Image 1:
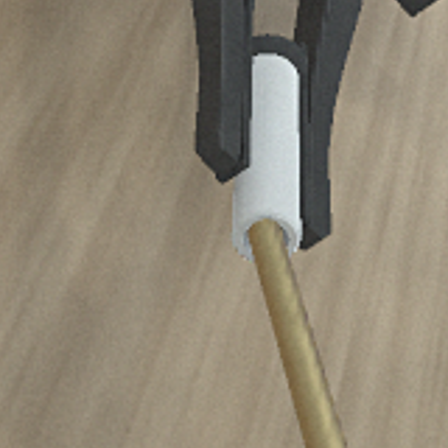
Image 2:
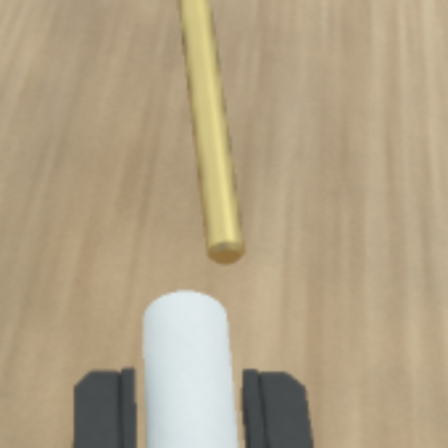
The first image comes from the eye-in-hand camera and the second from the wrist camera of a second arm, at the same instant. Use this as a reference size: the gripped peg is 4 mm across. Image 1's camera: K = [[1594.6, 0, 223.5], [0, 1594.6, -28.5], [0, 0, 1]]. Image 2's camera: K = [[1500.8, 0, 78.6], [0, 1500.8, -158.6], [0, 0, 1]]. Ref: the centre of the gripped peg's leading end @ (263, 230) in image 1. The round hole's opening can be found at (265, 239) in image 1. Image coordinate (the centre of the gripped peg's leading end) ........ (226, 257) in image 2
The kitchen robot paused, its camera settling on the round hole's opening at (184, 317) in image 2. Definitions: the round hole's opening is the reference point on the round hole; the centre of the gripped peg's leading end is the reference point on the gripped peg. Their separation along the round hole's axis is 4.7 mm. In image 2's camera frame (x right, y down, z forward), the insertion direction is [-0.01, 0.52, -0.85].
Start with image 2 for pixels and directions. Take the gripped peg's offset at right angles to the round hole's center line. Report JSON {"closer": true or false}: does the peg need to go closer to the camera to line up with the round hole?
{"closer": false}

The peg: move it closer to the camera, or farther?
Farther

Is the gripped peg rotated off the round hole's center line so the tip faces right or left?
Right

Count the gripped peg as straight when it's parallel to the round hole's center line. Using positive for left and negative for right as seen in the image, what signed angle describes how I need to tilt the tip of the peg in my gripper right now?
2°

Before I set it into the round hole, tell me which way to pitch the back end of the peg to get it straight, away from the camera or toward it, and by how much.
Away from the camera by 11°
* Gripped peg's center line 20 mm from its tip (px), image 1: (295, 340)
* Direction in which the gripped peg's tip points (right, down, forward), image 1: [-0.15, -0.44, 0.88]
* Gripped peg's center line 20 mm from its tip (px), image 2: (206, 100)
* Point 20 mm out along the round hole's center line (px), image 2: (176, 175)
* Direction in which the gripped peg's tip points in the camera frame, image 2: [0.04, 0.68, -0.74]
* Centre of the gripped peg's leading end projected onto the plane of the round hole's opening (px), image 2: (230, 293)
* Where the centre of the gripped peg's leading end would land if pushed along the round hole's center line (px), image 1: (264, 203)
